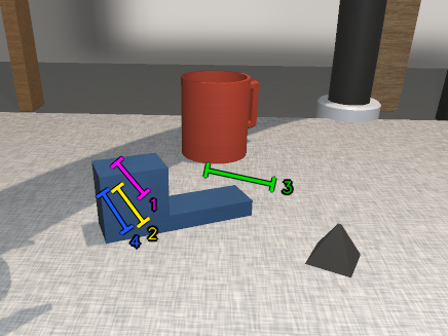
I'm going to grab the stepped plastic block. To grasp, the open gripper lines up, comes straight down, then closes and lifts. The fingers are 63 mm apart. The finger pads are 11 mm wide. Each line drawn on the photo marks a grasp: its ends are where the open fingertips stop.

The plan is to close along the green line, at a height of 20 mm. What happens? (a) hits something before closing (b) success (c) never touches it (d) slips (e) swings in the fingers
c
